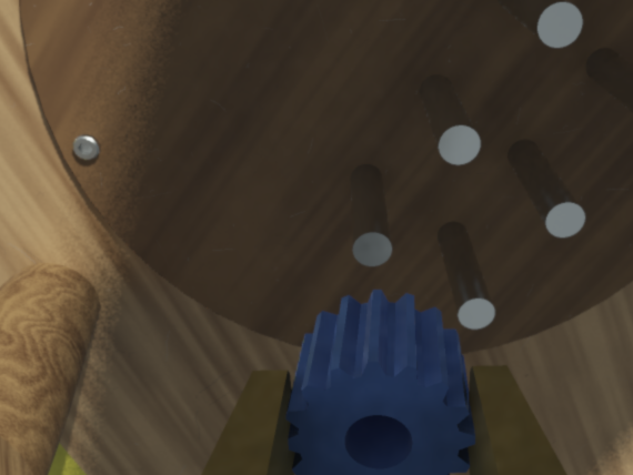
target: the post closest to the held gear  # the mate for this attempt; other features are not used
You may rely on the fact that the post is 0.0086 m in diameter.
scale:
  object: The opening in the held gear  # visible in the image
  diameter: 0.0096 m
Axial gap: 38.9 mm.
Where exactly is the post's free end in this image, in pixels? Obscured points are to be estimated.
(372, 249)

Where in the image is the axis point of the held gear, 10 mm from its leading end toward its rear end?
(380, 399)

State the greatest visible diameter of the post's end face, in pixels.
39

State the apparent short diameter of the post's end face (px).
34

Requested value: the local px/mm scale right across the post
4.6

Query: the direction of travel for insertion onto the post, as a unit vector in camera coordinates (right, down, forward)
[-0.05, -0.44, 0.90]

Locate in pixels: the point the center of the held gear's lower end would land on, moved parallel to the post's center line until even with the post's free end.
(372, 244)

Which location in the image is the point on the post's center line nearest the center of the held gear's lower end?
(382, 366)

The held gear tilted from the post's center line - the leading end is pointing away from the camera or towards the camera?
Away

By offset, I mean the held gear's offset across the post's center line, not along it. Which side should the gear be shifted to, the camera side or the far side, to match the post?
The far side, 1.2 mm.

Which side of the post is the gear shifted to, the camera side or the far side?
The camera side, 1.2 mm.

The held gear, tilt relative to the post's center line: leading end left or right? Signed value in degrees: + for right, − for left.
4

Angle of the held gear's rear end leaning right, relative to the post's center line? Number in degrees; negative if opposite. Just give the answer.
-4
